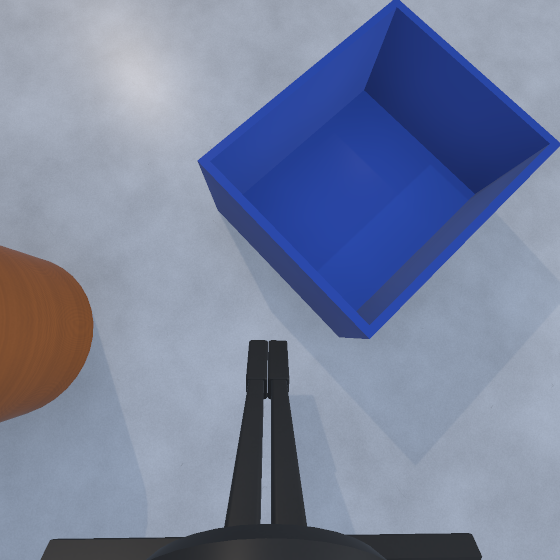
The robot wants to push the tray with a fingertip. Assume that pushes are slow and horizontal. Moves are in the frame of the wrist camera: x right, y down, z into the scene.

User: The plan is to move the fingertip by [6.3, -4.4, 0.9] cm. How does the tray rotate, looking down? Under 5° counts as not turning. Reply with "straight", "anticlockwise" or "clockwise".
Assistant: anticlockwise

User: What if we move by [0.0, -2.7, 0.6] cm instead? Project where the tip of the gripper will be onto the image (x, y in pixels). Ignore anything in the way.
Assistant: [268, 296]
